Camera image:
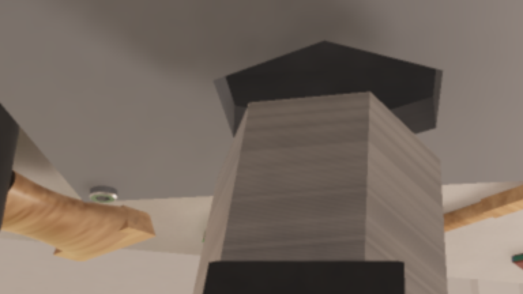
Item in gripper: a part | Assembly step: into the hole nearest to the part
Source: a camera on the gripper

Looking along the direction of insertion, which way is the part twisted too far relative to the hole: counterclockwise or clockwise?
clockwise
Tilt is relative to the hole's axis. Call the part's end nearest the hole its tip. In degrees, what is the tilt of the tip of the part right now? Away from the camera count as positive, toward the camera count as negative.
+19°
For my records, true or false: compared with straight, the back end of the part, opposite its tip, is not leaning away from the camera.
True
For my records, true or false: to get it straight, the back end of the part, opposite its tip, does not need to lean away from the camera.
False
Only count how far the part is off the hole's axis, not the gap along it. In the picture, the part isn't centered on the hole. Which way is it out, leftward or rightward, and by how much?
Leftward, 0.9 mm
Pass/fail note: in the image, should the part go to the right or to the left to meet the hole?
To the right
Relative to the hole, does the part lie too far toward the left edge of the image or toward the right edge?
It lies too far toward the left edge.
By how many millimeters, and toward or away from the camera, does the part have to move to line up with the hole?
1.7 mm away from the camera.
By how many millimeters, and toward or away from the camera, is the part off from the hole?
1.7 mm toward the camera.
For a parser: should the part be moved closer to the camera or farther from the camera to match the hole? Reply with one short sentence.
It should be moved farther from the camera.
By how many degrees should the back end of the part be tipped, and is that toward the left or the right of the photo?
4°, toward the right.
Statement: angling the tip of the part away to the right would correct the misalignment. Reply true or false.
false
